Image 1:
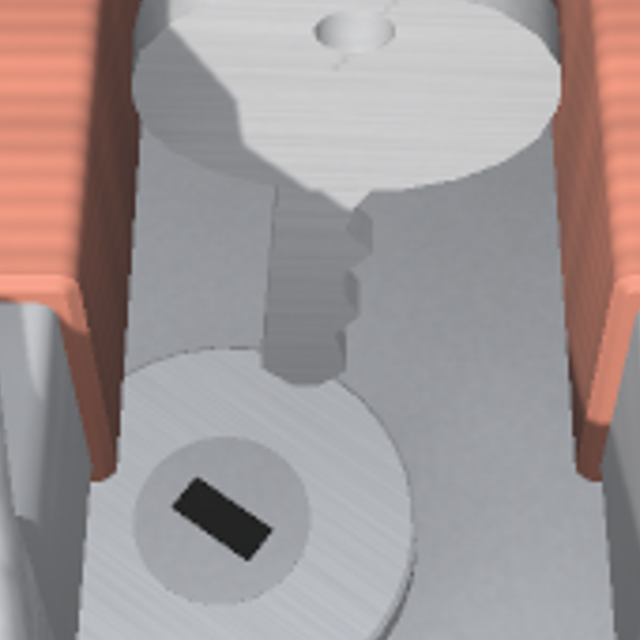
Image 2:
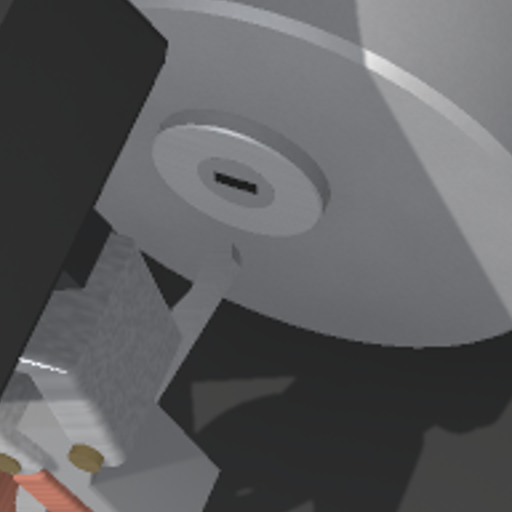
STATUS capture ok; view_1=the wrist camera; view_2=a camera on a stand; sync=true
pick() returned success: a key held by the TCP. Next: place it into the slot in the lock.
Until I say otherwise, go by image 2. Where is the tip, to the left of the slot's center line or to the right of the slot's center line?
Right
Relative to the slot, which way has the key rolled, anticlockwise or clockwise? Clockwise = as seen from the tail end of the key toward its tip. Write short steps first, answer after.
Across its tip, its midline runs from (227, 242) to (236, 252)
Matched to the slot, that would run from (231, 243) to (232, 251)
So it's rolled about 36° anticlockwise
Answer: Anticlockwise
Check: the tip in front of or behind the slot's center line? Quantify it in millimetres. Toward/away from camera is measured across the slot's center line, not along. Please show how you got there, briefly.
Image 2: tip at (231, 247), slot at (235, 183)
Image 1: tip at (305, 369), slot at (222, 518)
Let g be the gap along the axis, d the offset away from image 2's camera, and s the offset to the right in image 2
s ≈ 3.4 mm
In image 2 it looks 8.9 mm out along the axis: 0.88 g + 0.47 d = 8.9
In image 1 it looks 7.0 mm across the axis (right is positive): 0.86 d - 0.51 s = 7.0
Solving: g = 4.7 mm, d = 10.2 mm
Answer: Behind, 10.2 mm
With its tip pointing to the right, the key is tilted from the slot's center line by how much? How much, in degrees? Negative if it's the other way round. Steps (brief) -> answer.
Tip at (231, 247)
10 mm back along its center line: (199, 299)
If it were straight, that would be at (206, 303)
The difference has a component of 8.2 px to the left
At about 6.87 px/mm, that's 8.2 / 6.87 = 1.2 mm
Its tail end leans asin(1.2 / 10) = 7° that way, so its tip points to the right
Answer: 7
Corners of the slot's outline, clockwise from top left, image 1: (196, 475), (274, 529), (248, 562), (170, 507)
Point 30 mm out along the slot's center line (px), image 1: (196, 307)
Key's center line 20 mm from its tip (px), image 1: (321, 249)
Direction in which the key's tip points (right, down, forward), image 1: [-0.07, 0.51, 0.86]
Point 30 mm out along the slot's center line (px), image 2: (156, 354)
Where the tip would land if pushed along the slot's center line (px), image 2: (243, 221)
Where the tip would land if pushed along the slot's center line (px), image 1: (306, 399)
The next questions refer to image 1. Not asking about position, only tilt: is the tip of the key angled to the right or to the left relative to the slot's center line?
Left
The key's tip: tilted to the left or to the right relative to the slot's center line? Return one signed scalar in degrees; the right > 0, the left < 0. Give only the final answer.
-3
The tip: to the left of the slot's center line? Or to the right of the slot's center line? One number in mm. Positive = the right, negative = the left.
6.5
